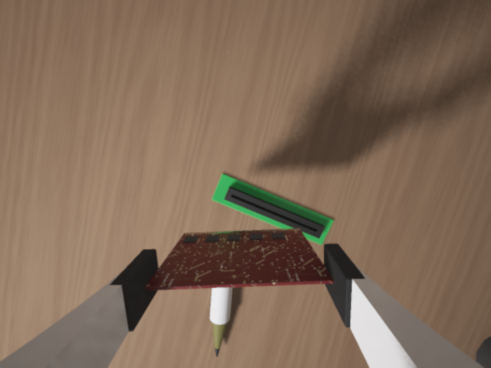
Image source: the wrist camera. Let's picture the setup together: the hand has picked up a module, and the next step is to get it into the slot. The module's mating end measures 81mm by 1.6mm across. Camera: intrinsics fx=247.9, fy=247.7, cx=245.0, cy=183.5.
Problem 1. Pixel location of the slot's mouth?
(274,213)
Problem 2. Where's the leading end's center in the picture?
(241,231)
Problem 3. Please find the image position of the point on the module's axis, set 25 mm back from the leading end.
(241,245)
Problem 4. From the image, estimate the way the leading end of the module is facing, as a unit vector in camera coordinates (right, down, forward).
[0.00, -0.15, 0.99]
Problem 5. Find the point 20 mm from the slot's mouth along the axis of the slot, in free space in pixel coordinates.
(277,220)
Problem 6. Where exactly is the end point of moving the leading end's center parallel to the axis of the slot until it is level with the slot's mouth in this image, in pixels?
(242,215)
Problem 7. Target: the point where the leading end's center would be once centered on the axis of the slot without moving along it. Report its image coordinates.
(281,229)
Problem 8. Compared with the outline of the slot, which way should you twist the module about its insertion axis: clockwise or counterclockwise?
Twist it clockwise.
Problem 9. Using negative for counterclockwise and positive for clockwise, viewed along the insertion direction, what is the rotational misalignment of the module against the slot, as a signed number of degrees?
-25.4°
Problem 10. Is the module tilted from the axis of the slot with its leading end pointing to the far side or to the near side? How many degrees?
0.0°
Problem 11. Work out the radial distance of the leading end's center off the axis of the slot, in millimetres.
28
